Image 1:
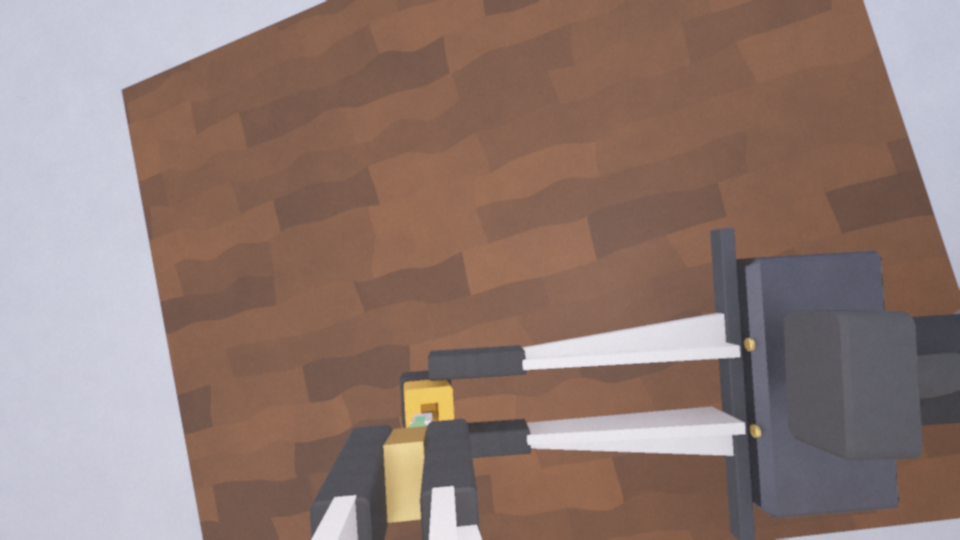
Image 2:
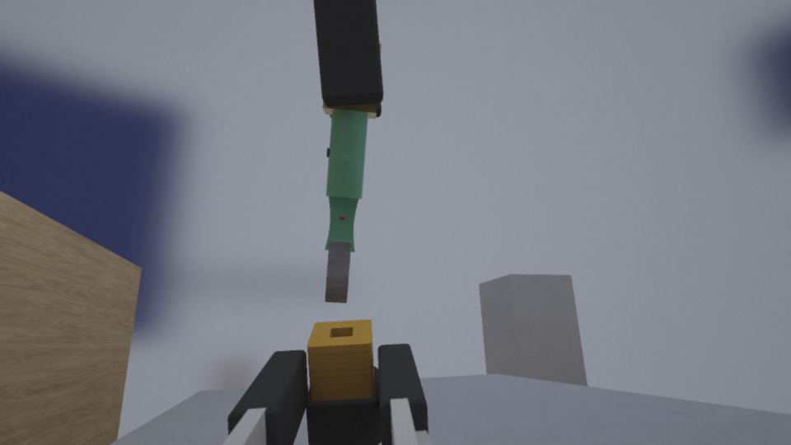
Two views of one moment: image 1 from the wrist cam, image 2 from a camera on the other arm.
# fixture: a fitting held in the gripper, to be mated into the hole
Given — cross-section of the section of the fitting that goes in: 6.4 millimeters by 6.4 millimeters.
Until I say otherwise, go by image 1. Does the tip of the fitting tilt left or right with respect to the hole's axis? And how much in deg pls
Right, 6°
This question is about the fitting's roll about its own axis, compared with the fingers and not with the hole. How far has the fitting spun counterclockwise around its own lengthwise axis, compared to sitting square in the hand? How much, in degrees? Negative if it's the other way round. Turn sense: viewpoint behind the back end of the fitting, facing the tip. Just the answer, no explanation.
1
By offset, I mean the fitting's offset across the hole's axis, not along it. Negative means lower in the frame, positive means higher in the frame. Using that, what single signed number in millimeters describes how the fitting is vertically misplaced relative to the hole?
-1.4 mm
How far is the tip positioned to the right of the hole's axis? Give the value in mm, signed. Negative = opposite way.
-2.8
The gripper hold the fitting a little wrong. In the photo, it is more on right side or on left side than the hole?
Left side
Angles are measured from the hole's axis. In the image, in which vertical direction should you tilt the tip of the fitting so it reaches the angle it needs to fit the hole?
Up
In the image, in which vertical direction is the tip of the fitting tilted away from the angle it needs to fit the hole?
Down
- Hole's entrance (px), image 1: (429, 412)
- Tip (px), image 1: (423, 422)
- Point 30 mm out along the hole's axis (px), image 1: (436, 436)
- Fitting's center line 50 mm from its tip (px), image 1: (414, 454)
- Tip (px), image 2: (336, 300)
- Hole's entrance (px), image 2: (341, 332)
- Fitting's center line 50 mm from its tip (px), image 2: (348, 133)
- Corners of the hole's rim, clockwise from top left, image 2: (331, 328), (353, 327), (352, 336), (328, 337)
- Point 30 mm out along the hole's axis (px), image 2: (335, 232)
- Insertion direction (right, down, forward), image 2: [0.04, 0.99, 0.14]
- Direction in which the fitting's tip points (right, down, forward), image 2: [-0.08, 1.00, 0.03]
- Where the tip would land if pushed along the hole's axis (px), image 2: (338, 328)
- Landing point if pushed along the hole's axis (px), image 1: (422, 416)
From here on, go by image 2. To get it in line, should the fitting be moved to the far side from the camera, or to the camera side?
To the camera side, 3.0 mm.
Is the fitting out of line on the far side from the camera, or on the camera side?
On the far side from the camera, 3.0 mm.
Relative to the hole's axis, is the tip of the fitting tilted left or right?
Left
